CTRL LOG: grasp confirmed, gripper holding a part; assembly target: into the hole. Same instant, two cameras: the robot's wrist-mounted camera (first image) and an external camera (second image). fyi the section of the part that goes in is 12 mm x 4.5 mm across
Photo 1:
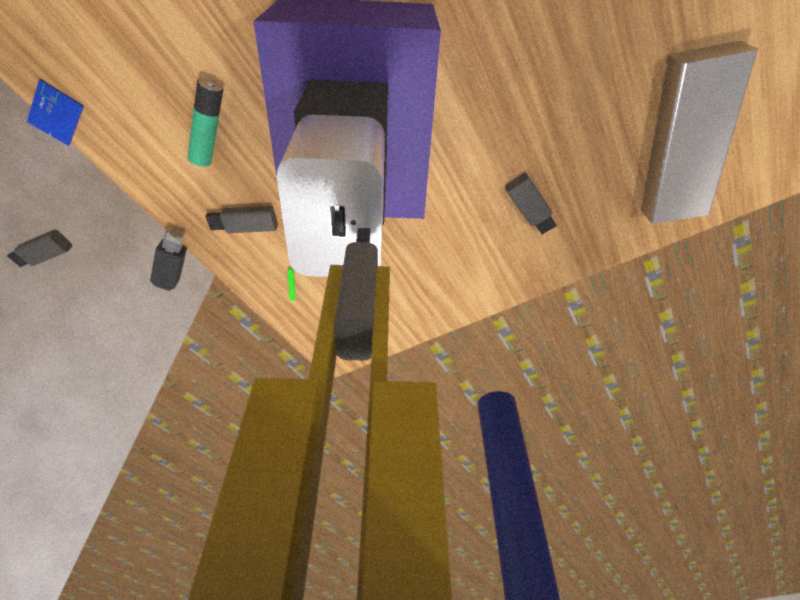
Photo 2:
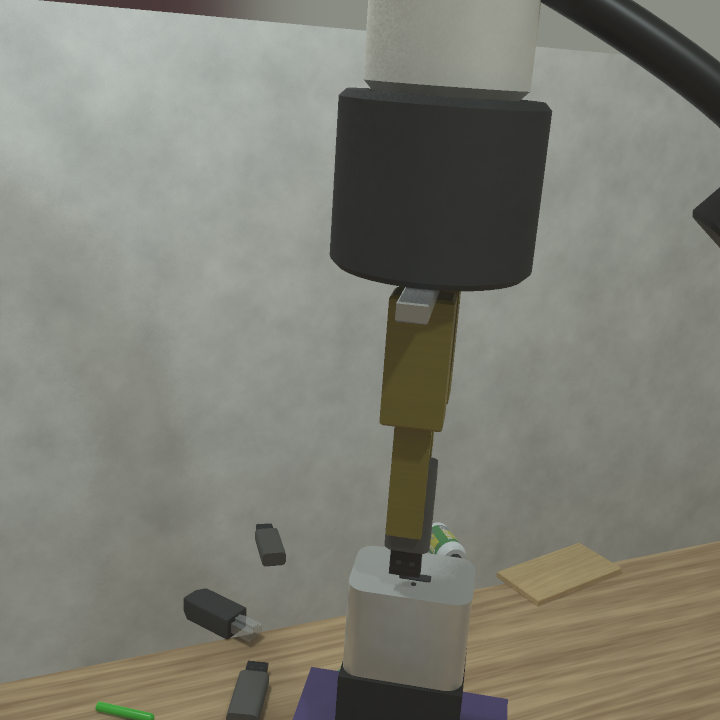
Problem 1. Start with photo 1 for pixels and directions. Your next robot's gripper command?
Move the part 10 mm left and 2 mm towards the camera. Then slide it straight in.
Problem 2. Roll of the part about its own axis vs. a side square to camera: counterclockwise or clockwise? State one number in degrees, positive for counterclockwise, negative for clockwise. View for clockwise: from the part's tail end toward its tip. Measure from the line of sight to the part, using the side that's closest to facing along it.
5
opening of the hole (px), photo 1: [338, 221]
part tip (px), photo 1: [364, 242]
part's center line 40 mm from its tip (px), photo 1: [356, 321]
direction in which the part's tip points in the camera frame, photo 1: [0.00, -0.66, 0.75]
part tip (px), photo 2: [404, 573]
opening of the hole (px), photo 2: [415, 577]
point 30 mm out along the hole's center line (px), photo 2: [421, 509]
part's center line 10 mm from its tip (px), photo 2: [406, 550]
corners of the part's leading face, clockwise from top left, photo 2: [390, 567], [420, 572], [419, 578], [388, 574]
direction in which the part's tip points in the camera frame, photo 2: [-0.07, 0.95, 0.30]
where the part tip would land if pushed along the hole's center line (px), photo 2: [403, 589]
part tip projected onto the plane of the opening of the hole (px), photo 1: [365, 231]
